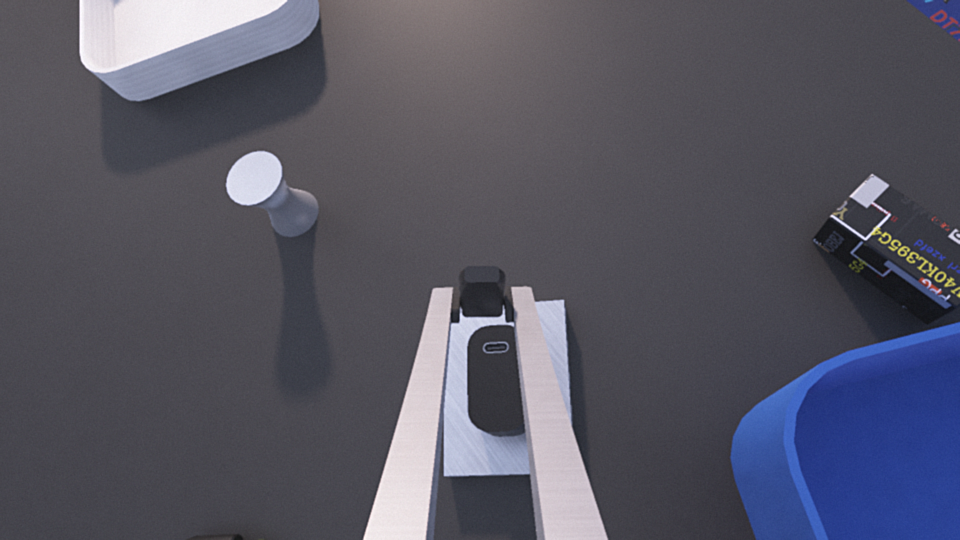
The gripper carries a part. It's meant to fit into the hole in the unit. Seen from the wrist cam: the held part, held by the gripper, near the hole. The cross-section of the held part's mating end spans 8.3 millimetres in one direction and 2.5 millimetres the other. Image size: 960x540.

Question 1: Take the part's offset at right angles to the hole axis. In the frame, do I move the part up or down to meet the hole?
down
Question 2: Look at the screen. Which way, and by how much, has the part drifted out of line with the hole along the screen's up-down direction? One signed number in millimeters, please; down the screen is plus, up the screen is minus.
-3.1 mm
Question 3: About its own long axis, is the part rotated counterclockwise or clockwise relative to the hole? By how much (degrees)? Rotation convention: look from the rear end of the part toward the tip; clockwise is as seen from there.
0°
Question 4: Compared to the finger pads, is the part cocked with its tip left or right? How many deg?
0°
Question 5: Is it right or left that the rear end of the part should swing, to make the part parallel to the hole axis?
Left
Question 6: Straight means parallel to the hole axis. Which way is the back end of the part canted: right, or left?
It's canted right.
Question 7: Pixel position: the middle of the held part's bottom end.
(482, 314)
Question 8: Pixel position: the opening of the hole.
(495, 347)
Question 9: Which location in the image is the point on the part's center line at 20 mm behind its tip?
(482, 296)
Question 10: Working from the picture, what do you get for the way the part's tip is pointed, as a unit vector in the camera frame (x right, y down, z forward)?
[-0.01, 0.33, 0.94]
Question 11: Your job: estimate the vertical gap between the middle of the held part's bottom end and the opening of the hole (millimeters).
35.5
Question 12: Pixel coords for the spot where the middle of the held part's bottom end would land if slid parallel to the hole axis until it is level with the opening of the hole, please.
(500, 339)
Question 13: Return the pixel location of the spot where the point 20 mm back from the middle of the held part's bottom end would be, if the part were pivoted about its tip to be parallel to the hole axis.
(469, 295)
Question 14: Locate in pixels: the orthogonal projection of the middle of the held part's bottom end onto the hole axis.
(476, 323)
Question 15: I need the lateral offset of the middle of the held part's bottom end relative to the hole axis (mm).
3.7
